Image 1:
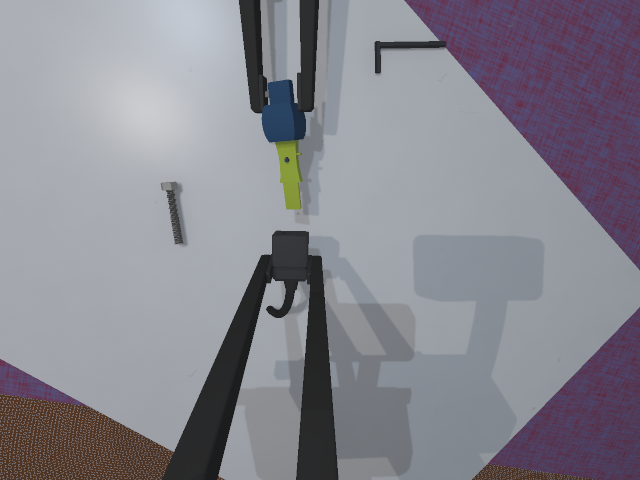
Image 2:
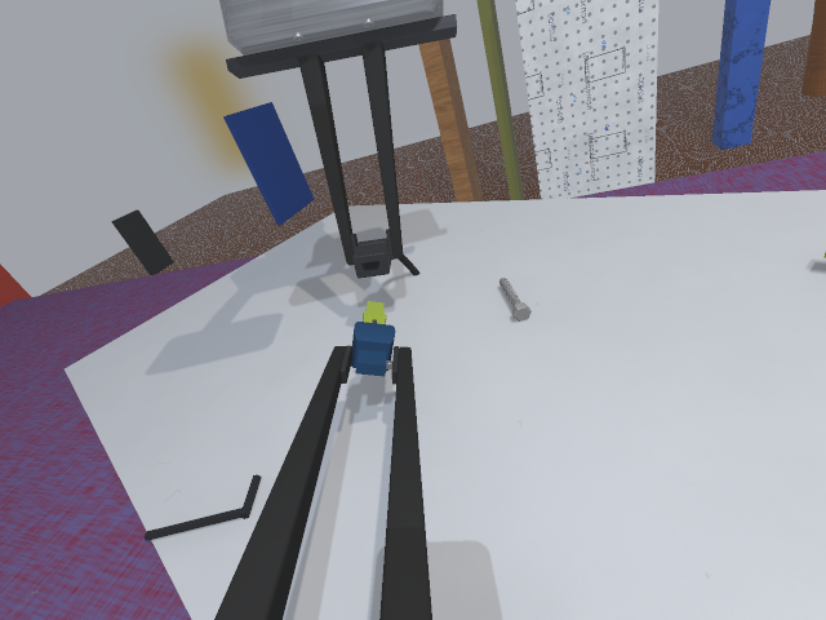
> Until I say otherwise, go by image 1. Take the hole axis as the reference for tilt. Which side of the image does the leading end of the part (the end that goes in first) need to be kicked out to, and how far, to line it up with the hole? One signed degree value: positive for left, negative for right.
6.4°
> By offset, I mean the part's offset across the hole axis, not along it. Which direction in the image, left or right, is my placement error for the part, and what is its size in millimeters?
Right, 2.0 mm
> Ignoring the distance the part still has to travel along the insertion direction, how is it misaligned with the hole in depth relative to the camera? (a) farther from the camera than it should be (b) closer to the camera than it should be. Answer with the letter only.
a
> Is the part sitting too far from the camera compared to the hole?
Yes
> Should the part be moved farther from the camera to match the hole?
No
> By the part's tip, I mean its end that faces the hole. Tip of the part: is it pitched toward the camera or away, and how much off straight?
Away, 5.9°
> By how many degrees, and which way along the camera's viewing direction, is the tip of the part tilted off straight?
5.9° away from the camera
